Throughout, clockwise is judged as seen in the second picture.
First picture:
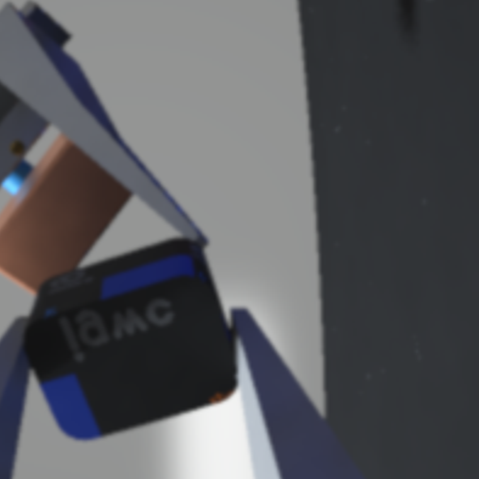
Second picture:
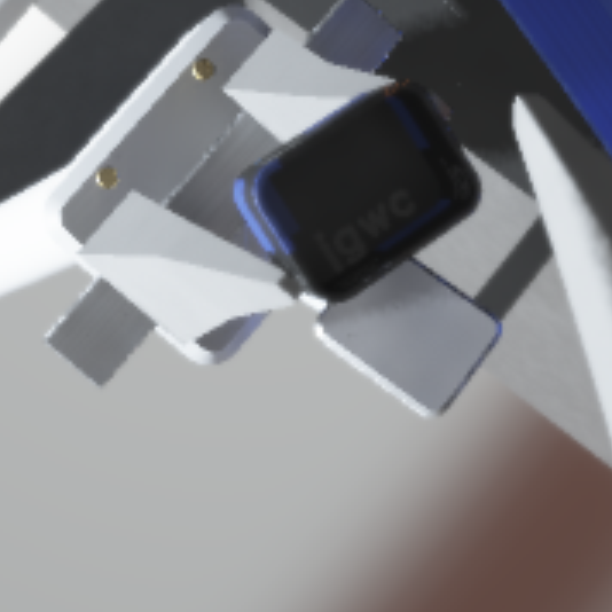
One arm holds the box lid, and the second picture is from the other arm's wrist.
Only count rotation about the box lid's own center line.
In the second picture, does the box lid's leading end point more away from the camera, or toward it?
Toward
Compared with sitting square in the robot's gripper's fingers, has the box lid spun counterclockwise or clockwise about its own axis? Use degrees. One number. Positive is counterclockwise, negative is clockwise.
-16
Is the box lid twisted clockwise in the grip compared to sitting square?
Yes
